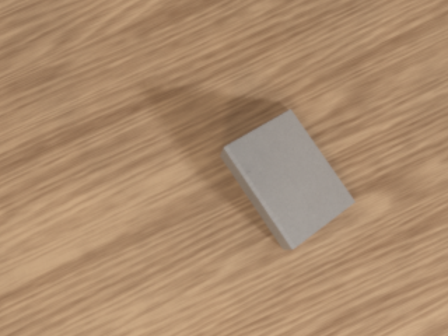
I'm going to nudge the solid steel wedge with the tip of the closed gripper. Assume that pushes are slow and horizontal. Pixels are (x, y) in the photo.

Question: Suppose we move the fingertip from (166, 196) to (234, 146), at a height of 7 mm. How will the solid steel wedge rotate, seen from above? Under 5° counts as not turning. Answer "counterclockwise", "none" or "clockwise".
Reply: clockwise
